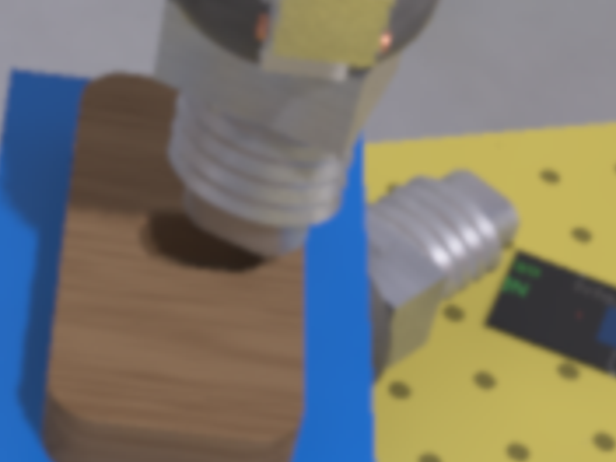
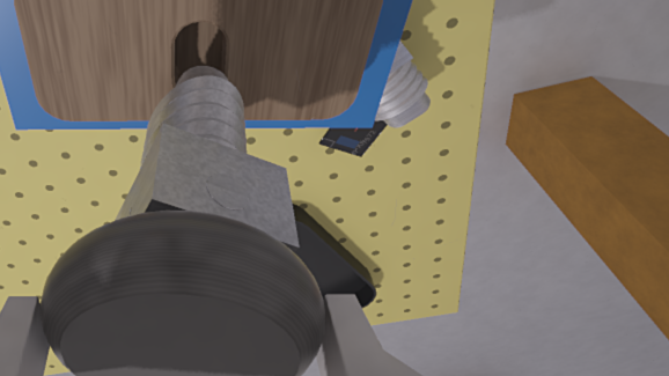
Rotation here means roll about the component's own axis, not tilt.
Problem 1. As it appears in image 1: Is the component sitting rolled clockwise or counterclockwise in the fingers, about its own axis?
clockwise
